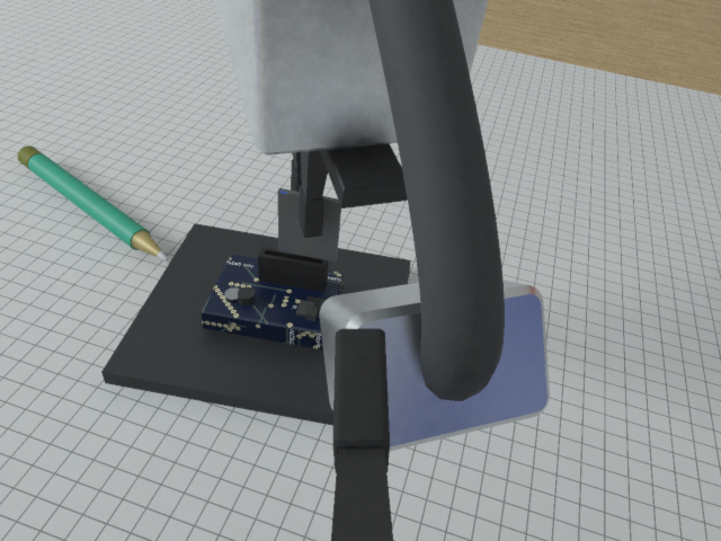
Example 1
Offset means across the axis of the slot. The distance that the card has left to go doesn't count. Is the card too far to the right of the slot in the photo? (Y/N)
Y
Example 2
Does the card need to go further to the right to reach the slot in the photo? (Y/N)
N
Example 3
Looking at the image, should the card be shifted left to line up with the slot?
Yes
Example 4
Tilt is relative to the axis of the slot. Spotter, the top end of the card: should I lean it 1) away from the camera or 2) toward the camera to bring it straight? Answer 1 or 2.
1
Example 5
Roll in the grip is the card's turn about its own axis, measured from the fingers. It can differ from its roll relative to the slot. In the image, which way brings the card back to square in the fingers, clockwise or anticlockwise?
anticlockwise
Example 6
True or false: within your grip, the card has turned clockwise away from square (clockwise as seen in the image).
True
